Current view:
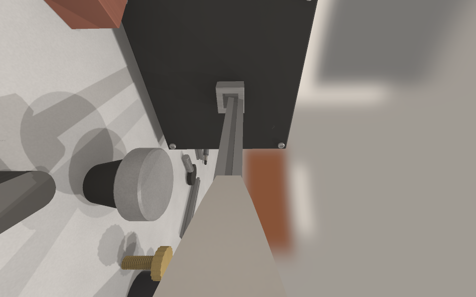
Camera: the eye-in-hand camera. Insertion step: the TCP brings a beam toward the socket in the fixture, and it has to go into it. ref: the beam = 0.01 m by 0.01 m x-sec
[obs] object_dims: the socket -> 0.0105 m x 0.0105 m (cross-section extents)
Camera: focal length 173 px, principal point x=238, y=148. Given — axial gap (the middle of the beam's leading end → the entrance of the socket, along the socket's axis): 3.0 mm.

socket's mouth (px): x=230, y=101
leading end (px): x=234, y=105
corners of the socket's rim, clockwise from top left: x=222, y=94, x=238, y=93, x=238, y=108, x=223, y=108
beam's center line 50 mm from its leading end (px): x=229, y=153
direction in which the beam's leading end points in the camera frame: [0.03, -0.63, 0.77]
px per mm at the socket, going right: 1.5
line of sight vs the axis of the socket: 26°
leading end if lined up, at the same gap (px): x=230, y=103
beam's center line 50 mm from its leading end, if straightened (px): x=232, y=155
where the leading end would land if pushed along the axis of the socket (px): x=234, y=103
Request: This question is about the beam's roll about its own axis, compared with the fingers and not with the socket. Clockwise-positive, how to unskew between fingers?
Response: -11°
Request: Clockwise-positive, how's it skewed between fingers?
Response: +11°
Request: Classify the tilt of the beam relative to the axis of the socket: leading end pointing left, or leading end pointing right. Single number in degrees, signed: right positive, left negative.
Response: 1
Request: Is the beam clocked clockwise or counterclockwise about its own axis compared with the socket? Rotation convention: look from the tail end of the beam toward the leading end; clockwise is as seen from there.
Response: clockwise
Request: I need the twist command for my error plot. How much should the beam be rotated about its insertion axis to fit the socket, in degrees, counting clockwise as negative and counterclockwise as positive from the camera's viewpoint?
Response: 11°
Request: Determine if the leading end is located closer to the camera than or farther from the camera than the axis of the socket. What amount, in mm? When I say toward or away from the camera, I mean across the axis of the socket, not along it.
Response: farther, 1.1 mm
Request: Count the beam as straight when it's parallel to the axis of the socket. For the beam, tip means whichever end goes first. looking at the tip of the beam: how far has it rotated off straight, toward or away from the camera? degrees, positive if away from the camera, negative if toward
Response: +2°
